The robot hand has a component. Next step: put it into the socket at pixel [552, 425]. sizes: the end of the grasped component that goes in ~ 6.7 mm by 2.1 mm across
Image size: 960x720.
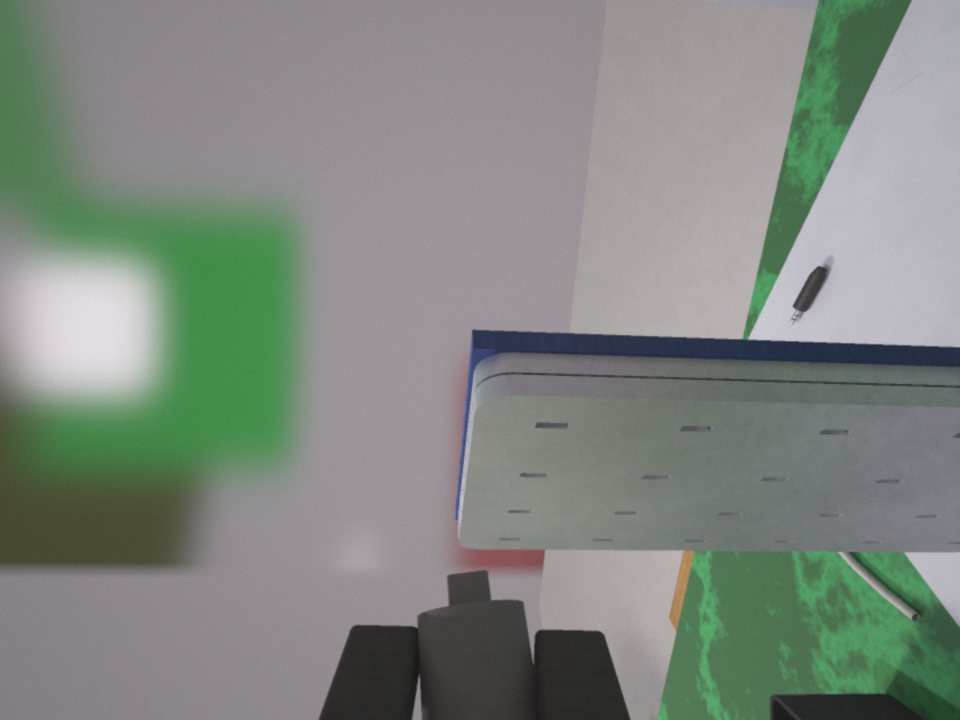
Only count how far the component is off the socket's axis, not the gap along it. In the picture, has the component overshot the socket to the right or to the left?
It has overshot to the left.
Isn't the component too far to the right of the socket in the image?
No
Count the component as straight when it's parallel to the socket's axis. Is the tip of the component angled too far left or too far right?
Too far left
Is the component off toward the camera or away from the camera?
toward the camera
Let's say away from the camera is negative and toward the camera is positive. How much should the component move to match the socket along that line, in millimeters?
-6.7 mm
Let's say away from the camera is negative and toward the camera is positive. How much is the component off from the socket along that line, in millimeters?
+6.7 mm
